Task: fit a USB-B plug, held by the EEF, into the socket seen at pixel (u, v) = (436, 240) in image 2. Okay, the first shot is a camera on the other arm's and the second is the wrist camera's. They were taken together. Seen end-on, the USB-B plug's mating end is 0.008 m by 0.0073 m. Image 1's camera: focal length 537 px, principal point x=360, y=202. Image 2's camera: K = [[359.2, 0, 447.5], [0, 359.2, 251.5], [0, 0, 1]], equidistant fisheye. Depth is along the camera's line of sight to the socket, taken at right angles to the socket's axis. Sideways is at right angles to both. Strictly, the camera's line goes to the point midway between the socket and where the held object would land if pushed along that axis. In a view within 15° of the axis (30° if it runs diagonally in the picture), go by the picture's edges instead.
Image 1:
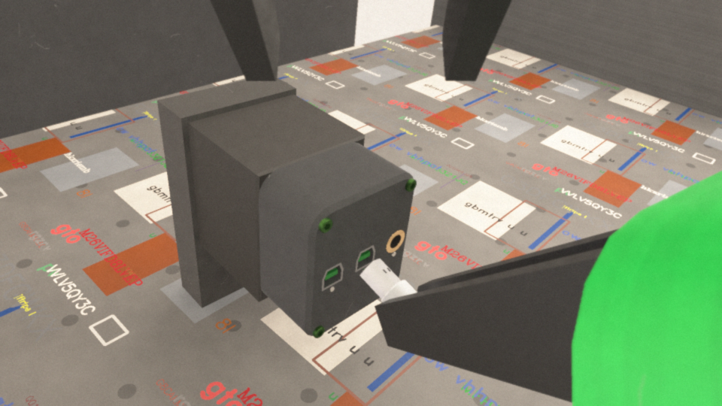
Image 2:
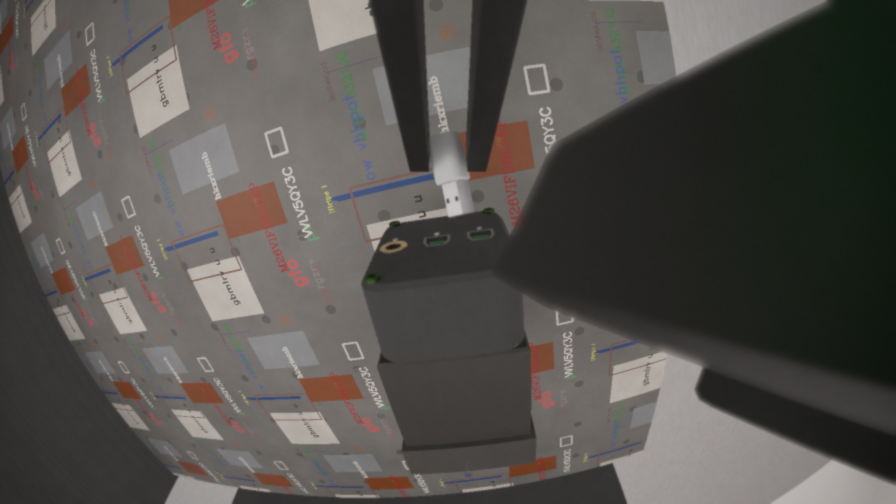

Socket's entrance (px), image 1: x=365, y=257
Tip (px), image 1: x=370, y=266
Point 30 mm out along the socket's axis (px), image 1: x=421, y=299
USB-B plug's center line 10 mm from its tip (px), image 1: x=388, y=285
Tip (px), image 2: x=460, y=215
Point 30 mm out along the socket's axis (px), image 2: x=424, y=166
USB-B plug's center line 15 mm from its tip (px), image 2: x=451, y=174
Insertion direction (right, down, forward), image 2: [0.14, 0.91, 0.40]
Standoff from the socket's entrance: 12.4 mm
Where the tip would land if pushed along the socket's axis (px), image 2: x=464, y=247
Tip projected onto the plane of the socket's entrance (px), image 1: x=347, y=248
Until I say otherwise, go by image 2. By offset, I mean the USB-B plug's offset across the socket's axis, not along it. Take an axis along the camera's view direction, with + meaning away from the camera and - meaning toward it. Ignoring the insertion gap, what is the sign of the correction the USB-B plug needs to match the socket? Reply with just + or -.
+
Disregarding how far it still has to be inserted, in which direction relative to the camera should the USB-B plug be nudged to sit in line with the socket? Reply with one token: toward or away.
away
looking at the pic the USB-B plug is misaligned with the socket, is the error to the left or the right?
to the right
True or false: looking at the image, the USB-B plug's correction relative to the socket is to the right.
False
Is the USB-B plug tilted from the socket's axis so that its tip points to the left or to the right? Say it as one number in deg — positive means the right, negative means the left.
3
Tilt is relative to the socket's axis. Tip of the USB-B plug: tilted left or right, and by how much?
Right by 3°
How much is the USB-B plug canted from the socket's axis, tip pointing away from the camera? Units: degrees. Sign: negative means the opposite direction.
-19
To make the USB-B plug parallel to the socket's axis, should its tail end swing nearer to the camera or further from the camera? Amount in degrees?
19° nearer
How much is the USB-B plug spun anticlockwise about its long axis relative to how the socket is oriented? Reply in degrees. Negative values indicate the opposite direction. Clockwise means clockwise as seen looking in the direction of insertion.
-26
